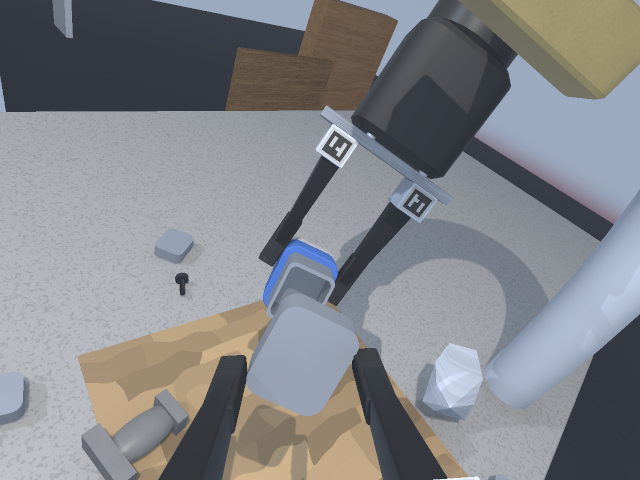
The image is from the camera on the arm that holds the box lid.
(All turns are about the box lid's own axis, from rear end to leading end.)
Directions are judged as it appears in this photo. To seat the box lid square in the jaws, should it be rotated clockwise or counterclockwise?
Counterclockwise

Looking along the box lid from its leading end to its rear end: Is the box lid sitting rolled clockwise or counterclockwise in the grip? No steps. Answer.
Counterclockwise

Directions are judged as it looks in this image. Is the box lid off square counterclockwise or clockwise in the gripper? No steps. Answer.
Clockwise

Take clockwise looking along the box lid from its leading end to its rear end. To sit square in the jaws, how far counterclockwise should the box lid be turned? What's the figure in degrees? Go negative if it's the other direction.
-30

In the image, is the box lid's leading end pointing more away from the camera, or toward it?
Away
